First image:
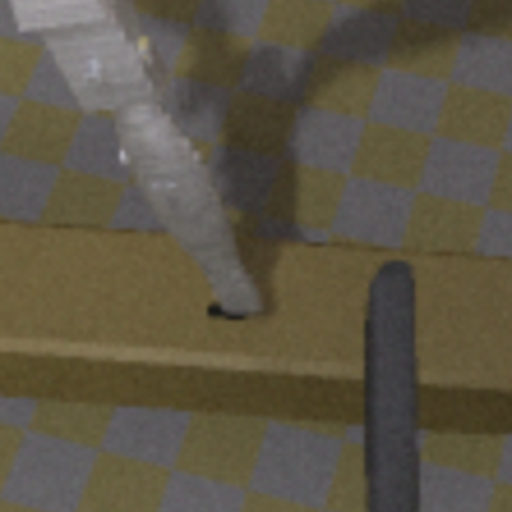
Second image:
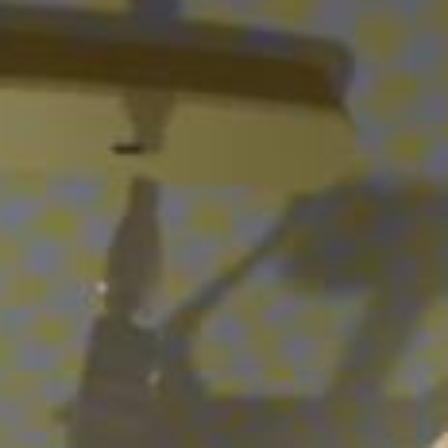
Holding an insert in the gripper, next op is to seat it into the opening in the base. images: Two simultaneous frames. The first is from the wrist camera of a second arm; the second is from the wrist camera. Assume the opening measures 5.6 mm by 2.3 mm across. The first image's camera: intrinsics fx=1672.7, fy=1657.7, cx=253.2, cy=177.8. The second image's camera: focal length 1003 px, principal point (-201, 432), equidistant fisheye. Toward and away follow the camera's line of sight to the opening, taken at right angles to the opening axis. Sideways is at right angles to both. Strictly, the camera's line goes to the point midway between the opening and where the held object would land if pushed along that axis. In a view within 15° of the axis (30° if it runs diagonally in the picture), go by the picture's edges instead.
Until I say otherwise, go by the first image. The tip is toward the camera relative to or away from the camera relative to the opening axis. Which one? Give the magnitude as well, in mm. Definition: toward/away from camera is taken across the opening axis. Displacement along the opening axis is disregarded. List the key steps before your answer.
The first image: tip at (244, 307), opening at (227, 311)
The second image: tip at (146, 182), opening at (127, 149)
Let g be the gap along the axis, d the offset away from the first image's camera, and s the offset to the right in the first image
s ≈ 2.3 mm
In the first image it looks 0.3 mm out along the axis: 0.47 g + 0.88 d - 0.01 s = 0.3
In the second image it looks 6.2 mm out along the axis: 0.65 g - 0.72 d + 0.22 s = 6.2
Solving: g = 5.8 mm, d = -2.7 mm
Final answer: 2.7 mm toward
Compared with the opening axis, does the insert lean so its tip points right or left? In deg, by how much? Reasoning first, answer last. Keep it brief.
Tip at (244, 307)
50 mm back along its center line: (98, 41)
If it were straight, that would be at (231, 79)
The difference has a component of 132.2 px left
At about 9.47 px/mm, that's 132.2 / 9.47 = 14.0 mm
Its tail end leans asin(14.0 / 50) = 16° that way, so its tip points right
Final answer: 16° right
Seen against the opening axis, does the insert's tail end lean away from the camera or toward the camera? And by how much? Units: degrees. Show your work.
Tip at (244, 307)
50 mm back along its center line: (98, 41)
If it were straight, that would be at (231, 79)
The difference has a component of 62.2 px away from the camera
At about 7.5 px/mm, that's 62.2 / 7.5 = 8.3 mm
Its tail end leans asin(8.3 / 50) = 10° that way, so its tip points toward the camera
Final answer: 10° away
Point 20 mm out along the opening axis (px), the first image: (221, 234)
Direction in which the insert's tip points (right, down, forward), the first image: [0.31, 0.63, 0.71]
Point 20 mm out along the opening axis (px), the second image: (151, 228)
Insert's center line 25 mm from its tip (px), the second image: (134, 265)
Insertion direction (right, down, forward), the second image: [0.03, -0.82, 0.57]
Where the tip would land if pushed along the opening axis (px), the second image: (139, 160)
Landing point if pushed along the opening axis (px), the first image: (245, 328)
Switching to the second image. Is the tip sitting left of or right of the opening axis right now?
Right
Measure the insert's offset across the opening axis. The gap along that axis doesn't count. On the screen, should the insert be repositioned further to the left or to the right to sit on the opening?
It should be repositioned further to the left.
